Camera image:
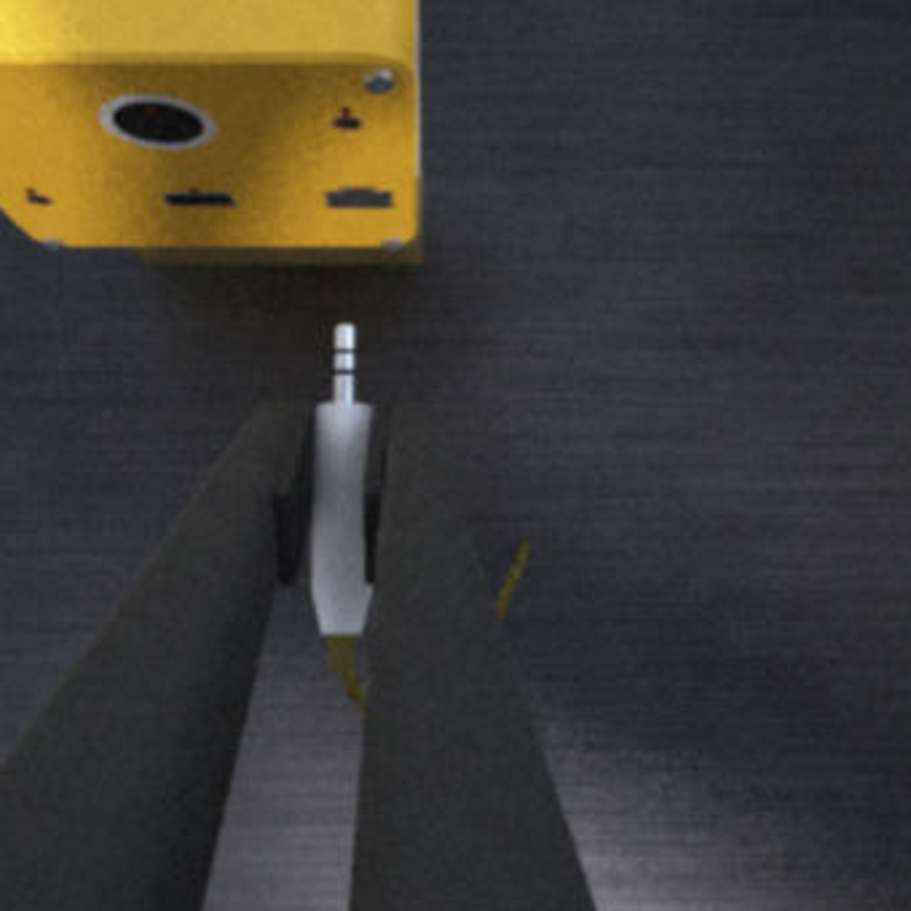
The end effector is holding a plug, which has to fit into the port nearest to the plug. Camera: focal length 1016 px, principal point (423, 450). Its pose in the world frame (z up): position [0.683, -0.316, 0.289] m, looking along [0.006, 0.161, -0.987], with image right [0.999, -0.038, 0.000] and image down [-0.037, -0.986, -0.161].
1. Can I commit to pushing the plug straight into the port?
Yes. It's lined up and straight, so push it straight in.
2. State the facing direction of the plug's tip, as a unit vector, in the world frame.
[0.04, 1.00, 0.00]
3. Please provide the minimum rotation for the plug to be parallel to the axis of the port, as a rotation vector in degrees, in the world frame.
[0, 0, 0]
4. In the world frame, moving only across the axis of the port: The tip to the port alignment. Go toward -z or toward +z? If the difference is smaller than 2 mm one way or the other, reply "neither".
neither
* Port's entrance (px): (347, 123)
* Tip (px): (345, 325)
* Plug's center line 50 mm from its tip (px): (341, 632)
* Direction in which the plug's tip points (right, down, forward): [0.00, -0.99, 0.16]
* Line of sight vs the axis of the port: 63 degrees
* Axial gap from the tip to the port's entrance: 36 mm
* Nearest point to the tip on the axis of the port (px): (345, 325)
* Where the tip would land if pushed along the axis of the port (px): (348, 123)
